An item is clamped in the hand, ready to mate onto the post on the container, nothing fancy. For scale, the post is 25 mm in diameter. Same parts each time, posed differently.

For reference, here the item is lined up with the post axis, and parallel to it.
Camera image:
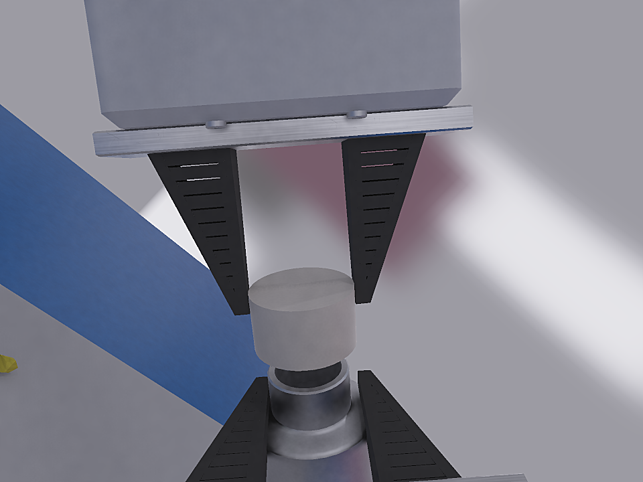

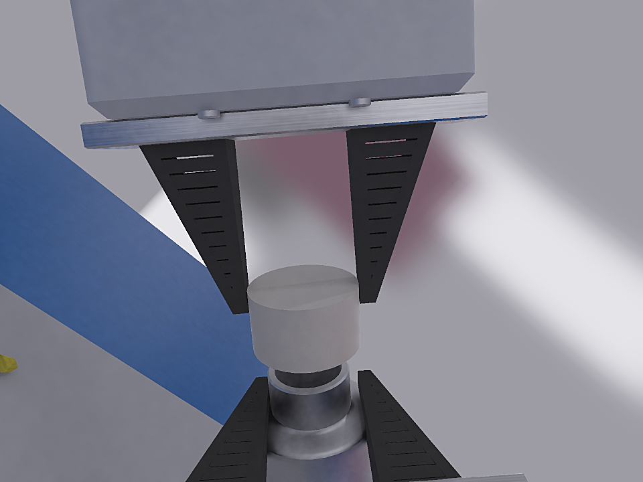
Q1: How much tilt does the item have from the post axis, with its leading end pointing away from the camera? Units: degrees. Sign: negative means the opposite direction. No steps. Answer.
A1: 0.0
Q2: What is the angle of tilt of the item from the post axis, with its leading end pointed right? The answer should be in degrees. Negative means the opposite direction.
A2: -0.8
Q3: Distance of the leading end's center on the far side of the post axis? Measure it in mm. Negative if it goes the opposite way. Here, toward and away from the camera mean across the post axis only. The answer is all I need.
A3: -5
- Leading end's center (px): (307,342)
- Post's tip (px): (308,367)
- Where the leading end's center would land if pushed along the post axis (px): (310,378)

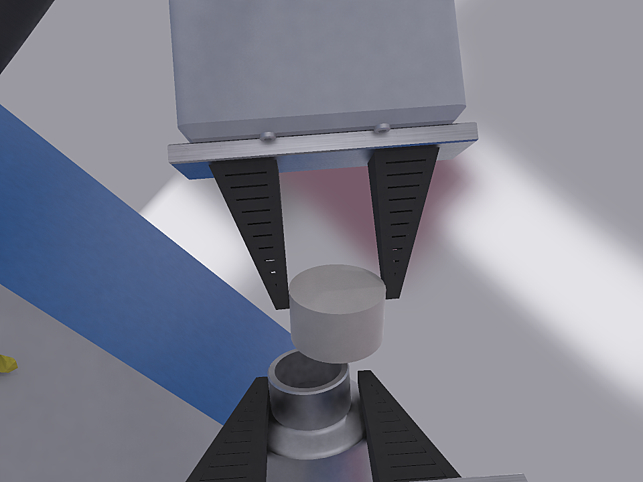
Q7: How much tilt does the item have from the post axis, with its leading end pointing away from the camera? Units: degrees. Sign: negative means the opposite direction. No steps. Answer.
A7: 6.8
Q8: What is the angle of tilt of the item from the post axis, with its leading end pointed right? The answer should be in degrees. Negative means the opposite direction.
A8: -3.1
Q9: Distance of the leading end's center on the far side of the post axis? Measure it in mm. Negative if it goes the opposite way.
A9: 13
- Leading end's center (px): (336,333)
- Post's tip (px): (308,367)
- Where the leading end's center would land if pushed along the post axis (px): (337,342)

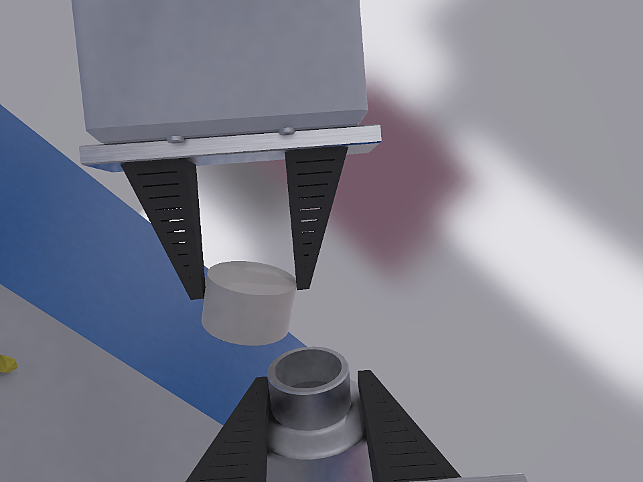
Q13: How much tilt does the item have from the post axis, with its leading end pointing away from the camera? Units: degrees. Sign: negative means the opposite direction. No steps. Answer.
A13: -0.3
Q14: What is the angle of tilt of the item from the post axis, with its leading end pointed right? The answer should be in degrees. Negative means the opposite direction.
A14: -14.2
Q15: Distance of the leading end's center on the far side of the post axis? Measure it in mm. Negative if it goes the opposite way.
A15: 26
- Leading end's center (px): (245,323)
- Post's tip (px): (308,367)
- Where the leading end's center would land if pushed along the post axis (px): (247,333)

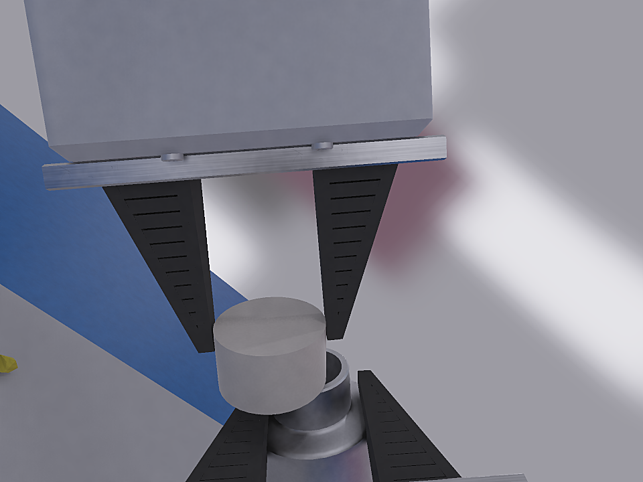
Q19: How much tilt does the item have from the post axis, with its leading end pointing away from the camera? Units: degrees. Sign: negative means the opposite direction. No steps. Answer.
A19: 3.1
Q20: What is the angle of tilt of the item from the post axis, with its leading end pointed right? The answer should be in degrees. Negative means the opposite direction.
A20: -3.1
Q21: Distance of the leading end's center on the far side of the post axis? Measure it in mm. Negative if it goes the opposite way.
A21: -7
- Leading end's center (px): (273,377)
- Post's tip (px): (308,367)
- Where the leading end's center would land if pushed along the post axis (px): (273,386)

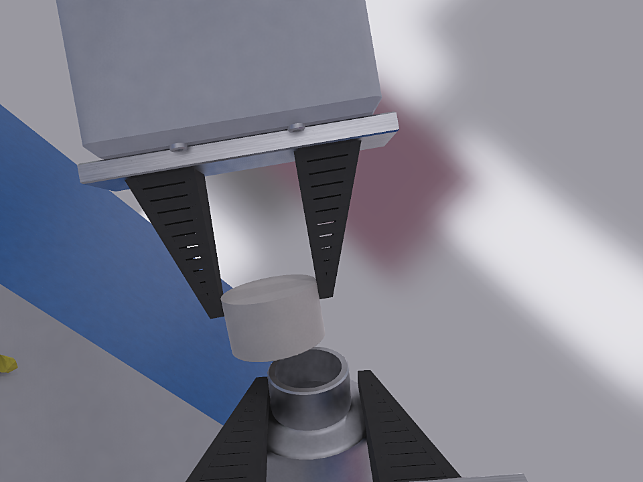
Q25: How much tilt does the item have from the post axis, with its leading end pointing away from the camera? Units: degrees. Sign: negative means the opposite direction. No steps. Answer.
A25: -9.0
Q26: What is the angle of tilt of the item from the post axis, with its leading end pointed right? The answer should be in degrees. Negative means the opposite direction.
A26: 4.8
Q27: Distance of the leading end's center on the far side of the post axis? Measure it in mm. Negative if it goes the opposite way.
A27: 11
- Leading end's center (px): (279,341)
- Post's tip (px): (308,367)
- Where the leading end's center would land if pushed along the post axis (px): (280,351)
